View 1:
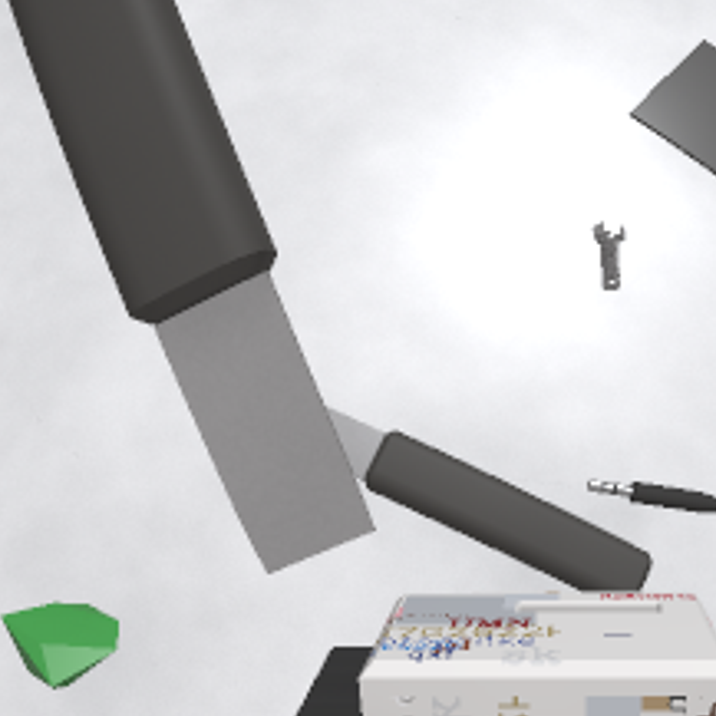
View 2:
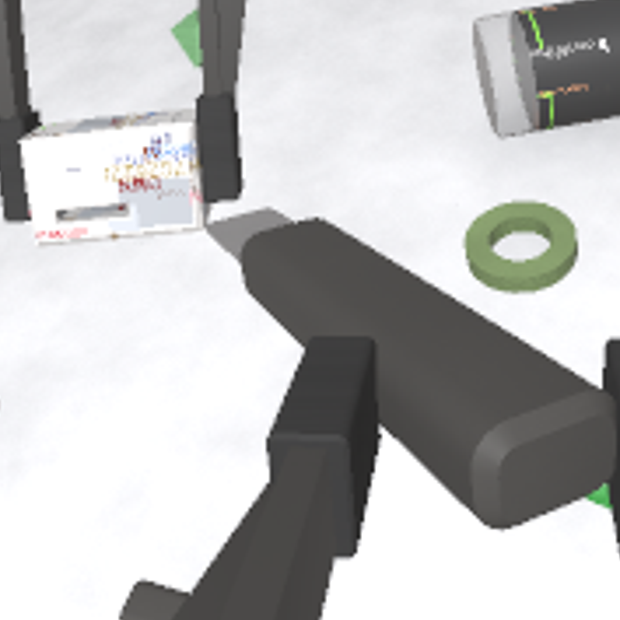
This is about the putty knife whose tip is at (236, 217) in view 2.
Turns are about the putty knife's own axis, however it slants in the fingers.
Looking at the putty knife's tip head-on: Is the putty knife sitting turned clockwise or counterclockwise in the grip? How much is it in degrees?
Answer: clockwise, 6°

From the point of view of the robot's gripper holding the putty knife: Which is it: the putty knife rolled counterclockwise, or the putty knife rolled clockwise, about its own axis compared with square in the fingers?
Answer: counterclockwise
